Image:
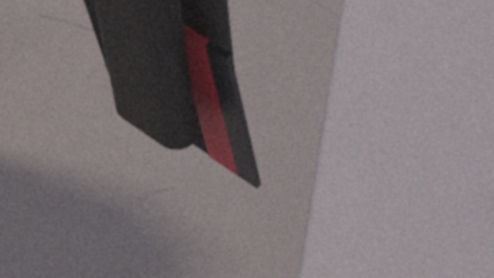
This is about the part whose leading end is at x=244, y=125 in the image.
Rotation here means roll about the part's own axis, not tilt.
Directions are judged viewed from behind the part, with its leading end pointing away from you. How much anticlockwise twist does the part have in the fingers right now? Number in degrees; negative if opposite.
-5.6
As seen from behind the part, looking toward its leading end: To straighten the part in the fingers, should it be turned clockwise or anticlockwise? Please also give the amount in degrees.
anticlockwise, 5.6°
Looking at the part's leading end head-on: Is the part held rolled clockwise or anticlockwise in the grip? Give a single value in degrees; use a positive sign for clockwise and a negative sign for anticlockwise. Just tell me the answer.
-5.6
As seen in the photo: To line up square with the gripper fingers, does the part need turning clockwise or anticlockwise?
clockwise
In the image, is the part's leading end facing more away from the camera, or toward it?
toward
